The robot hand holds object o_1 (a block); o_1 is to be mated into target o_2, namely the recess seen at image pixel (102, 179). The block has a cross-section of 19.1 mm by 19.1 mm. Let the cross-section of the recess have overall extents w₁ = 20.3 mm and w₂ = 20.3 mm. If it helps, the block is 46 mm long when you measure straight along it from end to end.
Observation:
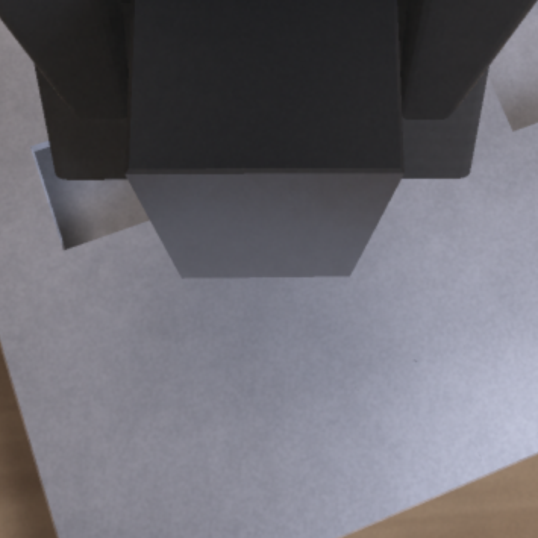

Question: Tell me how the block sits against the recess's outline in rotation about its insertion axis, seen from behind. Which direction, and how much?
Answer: Clockwise, 20 degrees

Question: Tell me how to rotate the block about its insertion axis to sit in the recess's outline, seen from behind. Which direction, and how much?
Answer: Counterclockwise, 20 degrees

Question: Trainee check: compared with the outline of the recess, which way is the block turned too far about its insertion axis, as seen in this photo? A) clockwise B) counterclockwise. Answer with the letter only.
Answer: A

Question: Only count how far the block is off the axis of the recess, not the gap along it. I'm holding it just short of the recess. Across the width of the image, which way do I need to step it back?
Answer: To the left.

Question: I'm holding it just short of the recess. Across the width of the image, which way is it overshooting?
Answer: To the right.

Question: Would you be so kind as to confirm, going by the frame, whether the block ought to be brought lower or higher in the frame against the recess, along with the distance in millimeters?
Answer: Higher, 18.0 mm

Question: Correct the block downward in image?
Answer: No
